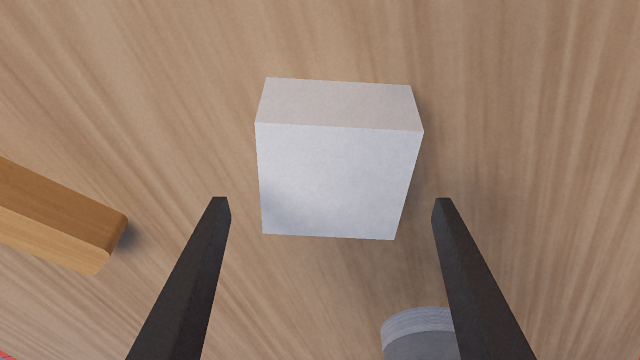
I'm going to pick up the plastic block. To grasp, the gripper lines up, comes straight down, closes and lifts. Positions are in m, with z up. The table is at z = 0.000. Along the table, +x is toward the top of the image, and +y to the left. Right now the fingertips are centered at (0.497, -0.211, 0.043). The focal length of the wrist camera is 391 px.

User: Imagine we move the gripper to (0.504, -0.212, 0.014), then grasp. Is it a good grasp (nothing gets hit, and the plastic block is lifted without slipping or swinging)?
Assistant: Yes.

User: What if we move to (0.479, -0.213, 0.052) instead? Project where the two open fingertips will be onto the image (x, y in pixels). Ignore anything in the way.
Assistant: (238, 265) and (432, 267)

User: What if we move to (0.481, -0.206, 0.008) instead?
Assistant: (241, 170) and (395, 170)
